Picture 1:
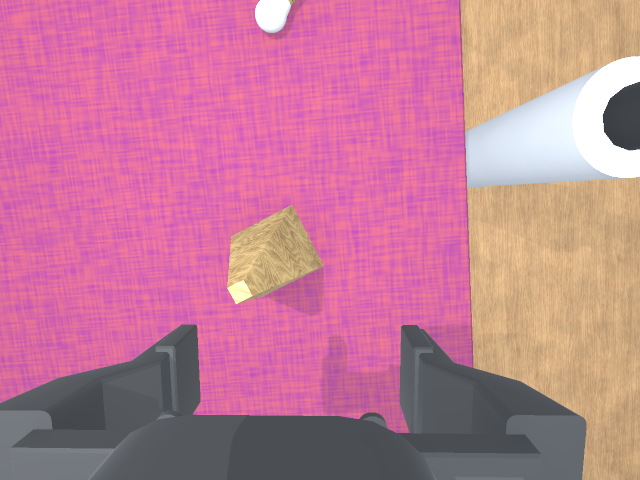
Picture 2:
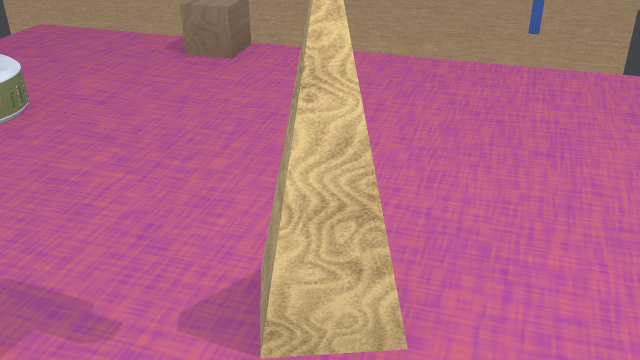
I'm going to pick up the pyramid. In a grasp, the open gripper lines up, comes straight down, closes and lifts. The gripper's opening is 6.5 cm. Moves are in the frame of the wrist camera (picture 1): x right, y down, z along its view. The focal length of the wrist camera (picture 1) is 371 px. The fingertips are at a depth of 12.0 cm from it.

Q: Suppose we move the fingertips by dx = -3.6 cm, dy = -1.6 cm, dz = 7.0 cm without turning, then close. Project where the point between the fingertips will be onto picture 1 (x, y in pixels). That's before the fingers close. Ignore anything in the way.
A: (236, 287)

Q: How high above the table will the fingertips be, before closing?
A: 12.9 cm

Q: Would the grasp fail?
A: No.

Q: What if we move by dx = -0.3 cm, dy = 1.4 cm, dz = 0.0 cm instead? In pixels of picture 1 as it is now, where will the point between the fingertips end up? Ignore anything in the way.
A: (289, 407)

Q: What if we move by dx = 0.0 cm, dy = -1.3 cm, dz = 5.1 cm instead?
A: (305, 299)
